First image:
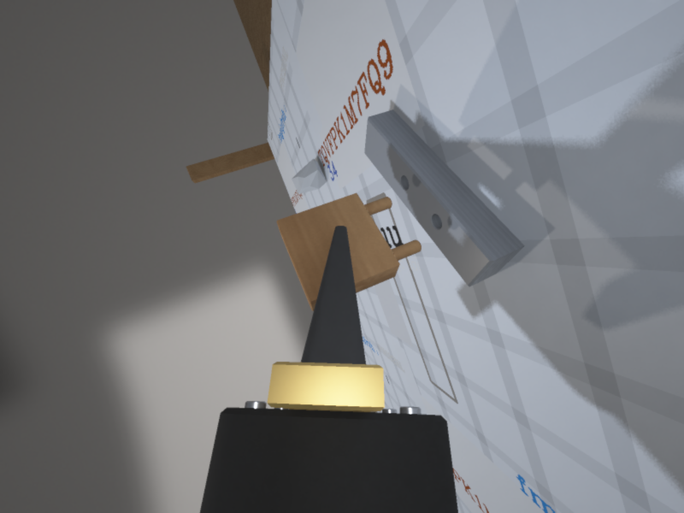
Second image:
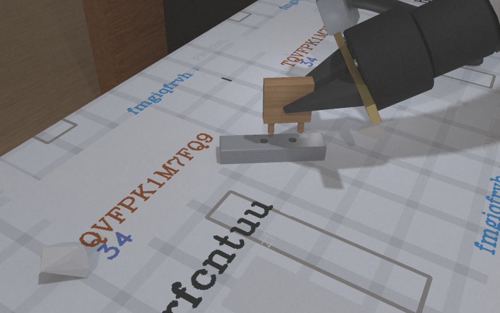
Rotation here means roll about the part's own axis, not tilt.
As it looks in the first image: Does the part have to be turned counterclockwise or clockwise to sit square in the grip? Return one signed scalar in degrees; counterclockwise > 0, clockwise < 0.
0.0
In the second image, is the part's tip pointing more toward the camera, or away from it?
away
